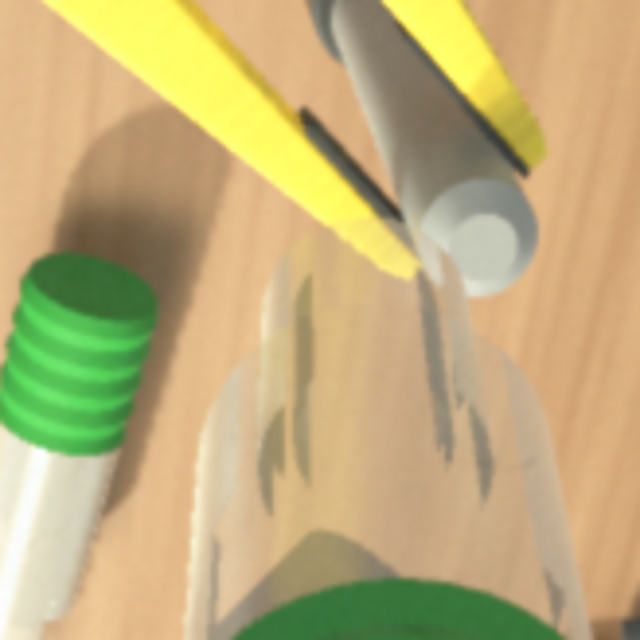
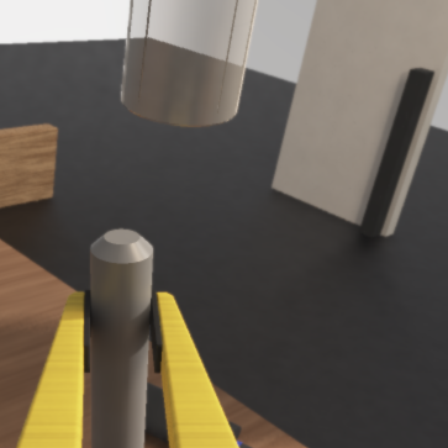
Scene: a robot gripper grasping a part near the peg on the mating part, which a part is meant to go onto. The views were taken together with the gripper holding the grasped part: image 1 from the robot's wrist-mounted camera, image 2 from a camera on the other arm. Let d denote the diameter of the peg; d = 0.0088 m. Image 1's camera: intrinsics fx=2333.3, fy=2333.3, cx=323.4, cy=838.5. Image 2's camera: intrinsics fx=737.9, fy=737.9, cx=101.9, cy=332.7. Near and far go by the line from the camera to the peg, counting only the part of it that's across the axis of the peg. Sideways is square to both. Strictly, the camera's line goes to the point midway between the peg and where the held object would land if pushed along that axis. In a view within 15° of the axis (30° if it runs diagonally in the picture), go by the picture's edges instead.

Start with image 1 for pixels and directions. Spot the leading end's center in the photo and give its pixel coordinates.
[365, 315]
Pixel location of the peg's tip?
[483, 248]
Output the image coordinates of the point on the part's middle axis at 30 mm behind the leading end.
[379, 541]
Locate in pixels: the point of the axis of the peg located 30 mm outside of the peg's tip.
[564, 430]
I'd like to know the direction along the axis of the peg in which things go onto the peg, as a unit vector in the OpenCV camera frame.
[-0.11, -0.58, 0.81]
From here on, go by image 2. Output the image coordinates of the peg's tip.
[122, 236]
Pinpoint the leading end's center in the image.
[178, 106]
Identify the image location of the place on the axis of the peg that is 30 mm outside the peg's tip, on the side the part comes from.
[127, 2]
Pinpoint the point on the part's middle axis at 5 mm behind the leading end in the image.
[184, 60]
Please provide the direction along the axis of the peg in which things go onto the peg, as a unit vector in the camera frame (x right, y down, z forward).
[-0.01, 0.84, 0.54]
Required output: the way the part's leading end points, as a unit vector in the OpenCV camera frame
[-0.08, 0.80, 0.59]
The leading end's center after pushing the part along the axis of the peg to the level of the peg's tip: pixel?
[168, 272]
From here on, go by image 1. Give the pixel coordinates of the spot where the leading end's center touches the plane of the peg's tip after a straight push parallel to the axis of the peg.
[328, 197]
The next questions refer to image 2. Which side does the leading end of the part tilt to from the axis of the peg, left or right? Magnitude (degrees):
Left, 4.5 degrees
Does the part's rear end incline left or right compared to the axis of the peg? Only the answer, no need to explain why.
Right
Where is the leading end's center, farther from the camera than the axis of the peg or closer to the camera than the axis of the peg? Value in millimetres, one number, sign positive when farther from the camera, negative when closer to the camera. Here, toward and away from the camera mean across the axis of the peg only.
-10.1
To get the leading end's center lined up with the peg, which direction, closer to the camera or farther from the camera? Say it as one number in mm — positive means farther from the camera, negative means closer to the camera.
10.1
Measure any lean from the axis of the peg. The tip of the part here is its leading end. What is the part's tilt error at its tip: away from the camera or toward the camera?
The tip is off by 3.6° away from the camera.
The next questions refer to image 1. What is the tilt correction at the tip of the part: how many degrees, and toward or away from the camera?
2.2° toward the camera
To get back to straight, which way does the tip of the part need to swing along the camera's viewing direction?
Toward the camera
